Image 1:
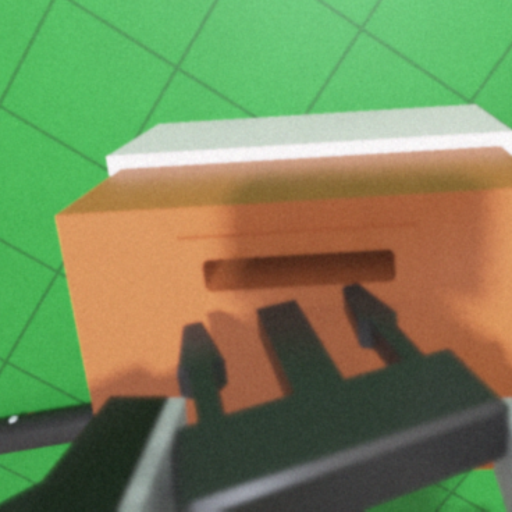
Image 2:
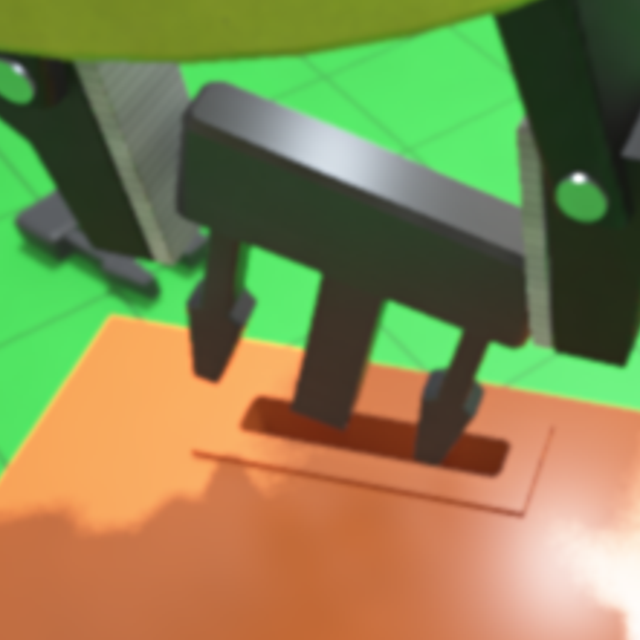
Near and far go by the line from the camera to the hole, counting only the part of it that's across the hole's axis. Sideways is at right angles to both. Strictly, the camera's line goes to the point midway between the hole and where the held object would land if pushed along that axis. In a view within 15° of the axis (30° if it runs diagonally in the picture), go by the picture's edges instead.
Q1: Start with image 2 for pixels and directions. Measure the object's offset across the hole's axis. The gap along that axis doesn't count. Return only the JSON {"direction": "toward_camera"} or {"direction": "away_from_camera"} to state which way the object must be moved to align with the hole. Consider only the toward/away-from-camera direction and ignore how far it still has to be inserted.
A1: {"direction": "away_from_camera"}
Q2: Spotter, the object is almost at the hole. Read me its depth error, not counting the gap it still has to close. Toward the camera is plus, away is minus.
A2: +1.6 mm
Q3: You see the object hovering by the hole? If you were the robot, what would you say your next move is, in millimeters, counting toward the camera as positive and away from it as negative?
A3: -1.6 mm
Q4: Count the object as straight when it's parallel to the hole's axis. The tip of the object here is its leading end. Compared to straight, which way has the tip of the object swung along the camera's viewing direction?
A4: Away from the camera
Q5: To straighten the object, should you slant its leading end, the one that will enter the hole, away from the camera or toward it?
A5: toward
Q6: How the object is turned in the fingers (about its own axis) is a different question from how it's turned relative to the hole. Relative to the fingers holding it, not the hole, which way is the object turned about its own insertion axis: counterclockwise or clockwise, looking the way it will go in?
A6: Counterclockwise
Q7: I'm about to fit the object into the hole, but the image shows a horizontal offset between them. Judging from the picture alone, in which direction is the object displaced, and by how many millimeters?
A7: Left, 5.5 mm.
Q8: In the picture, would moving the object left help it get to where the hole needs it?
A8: No
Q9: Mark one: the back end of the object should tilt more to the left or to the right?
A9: left
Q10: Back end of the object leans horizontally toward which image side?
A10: Right
